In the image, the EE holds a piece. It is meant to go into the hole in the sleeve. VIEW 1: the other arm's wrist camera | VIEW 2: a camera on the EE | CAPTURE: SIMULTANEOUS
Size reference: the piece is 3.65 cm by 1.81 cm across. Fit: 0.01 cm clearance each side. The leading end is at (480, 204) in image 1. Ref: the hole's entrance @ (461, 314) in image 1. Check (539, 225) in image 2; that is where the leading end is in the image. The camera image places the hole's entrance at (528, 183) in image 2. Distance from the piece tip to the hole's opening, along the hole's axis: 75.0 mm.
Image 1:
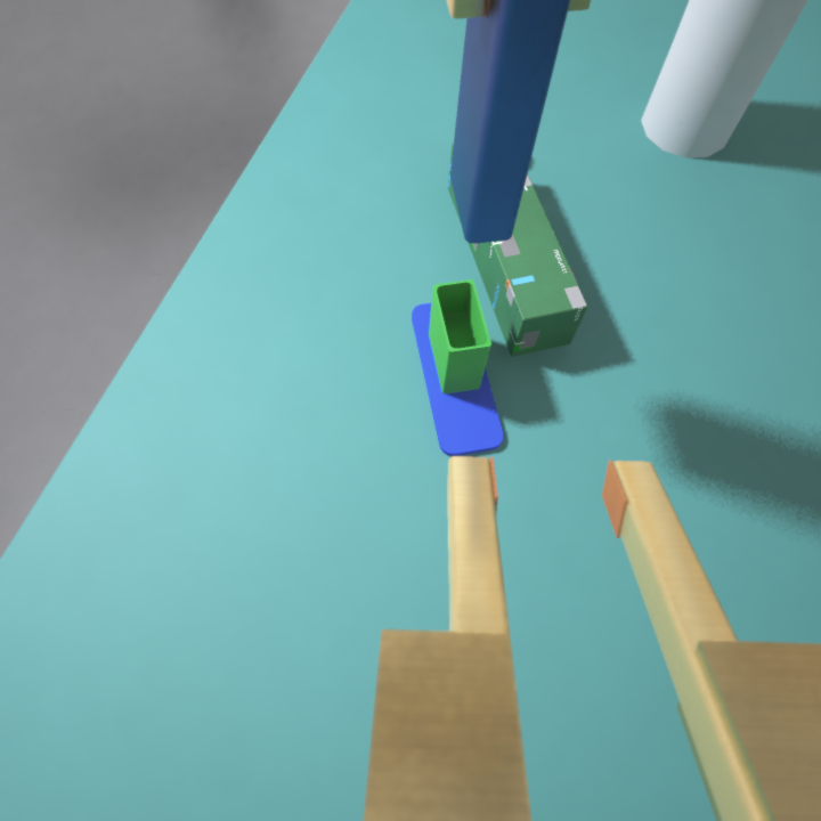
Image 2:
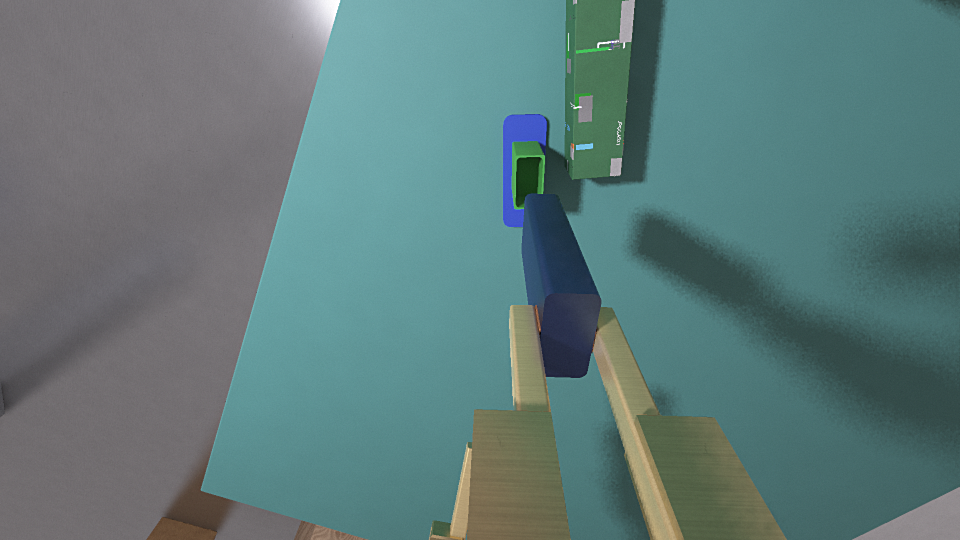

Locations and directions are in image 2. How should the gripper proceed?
Turn the piece 2.1° counterclockwise, as seen from its back end. Then guide it straight in.
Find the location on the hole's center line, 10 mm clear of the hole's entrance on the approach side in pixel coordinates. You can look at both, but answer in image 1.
(463, 302)
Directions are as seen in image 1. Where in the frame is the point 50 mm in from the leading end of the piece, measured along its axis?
(500, 90)
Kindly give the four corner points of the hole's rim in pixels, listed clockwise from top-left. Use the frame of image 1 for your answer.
(435, 286), (471, 281), (488, 343), (450, 349)
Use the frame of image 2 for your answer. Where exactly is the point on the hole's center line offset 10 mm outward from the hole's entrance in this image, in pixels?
(530, 187)
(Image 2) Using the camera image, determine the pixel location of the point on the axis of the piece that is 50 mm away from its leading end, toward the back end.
(551, 272)
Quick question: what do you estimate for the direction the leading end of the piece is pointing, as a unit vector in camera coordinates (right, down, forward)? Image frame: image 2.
[0.03, -0.50, 0.86]
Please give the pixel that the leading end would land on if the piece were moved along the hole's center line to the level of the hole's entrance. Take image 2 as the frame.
(529, 183)
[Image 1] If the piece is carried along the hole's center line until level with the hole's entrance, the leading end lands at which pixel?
(461, 314)
